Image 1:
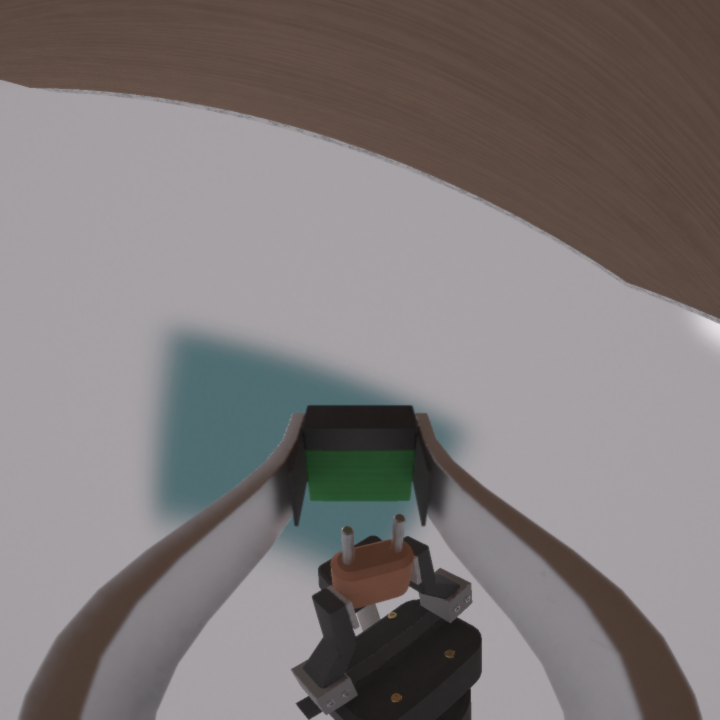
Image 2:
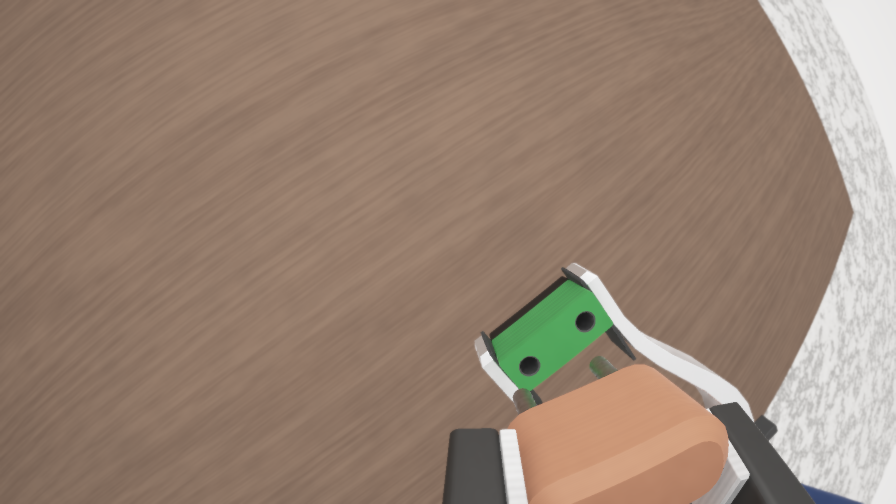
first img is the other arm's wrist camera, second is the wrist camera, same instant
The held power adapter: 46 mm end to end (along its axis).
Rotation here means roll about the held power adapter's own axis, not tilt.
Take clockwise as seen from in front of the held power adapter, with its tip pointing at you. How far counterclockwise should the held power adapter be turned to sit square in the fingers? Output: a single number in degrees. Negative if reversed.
22
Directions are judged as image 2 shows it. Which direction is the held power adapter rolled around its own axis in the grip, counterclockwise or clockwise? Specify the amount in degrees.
22° counterclockwise
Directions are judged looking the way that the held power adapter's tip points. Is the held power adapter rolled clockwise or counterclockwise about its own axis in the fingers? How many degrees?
22° counterclockwise
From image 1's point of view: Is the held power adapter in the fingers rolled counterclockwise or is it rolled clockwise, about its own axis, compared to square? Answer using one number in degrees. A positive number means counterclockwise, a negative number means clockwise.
-22
